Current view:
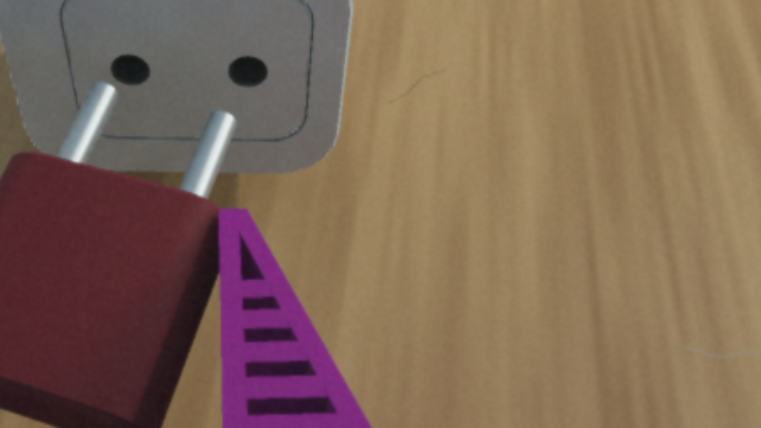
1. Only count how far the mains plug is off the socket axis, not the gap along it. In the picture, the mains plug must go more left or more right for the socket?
More right
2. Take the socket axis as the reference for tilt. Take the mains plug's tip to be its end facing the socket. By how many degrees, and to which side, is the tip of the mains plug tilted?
14° to the right
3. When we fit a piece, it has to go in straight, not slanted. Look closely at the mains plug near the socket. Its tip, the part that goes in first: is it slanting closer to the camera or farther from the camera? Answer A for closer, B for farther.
A
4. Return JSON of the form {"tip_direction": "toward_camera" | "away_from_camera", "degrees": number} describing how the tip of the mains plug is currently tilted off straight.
{"tip_direction": "toward_camera", "degrees": 14}
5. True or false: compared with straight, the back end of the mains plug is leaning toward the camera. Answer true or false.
false
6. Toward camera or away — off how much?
2.7 mm toward the camera.
